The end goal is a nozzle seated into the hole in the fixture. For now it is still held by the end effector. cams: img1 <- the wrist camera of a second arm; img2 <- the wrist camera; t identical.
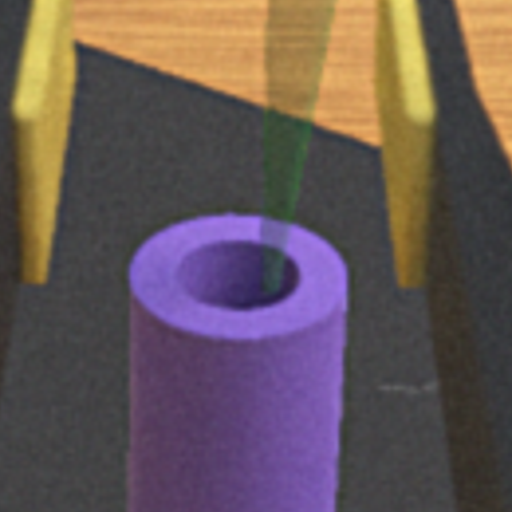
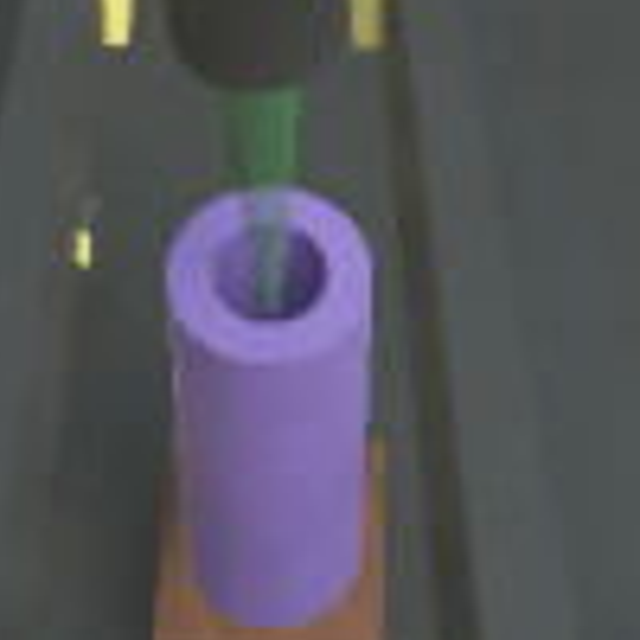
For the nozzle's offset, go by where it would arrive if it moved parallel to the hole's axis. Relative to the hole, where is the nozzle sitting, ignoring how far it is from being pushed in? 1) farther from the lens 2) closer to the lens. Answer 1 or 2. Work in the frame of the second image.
2

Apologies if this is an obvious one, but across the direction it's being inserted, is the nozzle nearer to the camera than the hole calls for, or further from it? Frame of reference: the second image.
nearer

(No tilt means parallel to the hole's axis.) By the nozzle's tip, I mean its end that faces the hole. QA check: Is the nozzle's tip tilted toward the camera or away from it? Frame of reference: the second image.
The tip is tilted 6.3° away from the camera.

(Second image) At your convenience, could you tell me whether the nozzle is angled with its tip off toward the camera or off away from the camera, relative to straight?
Away
